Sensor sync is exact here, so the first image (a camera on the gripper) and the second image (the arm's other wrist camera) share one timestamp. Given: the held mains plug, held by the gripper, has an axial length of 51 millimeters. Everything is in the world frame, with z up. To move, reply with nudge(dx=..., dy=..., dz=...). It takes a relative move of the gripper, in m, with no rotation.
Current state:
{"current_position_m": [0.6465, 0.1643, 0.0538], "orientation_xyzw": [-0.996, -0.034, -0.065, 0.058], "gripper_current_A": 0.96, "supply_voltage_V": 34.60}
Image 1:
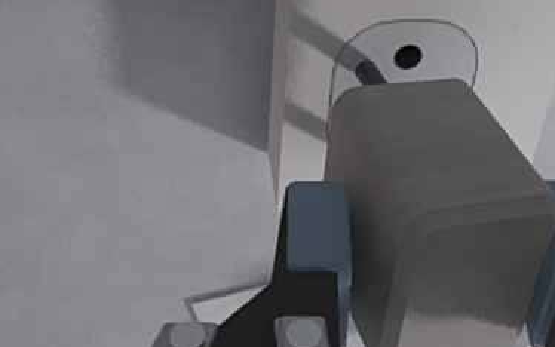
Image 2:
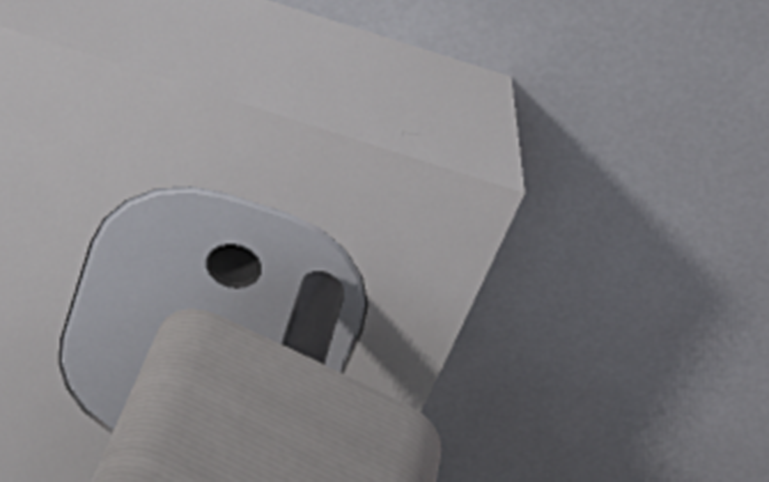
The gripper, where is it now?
[0.6465, 0.1643, 0.0538]

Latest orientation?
[-0.996, -0.034, -0.065, 0.058]

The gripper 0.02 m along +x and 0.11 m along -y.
nudge(dx=0.0200, dy=-0.1100, dz=0.0000)
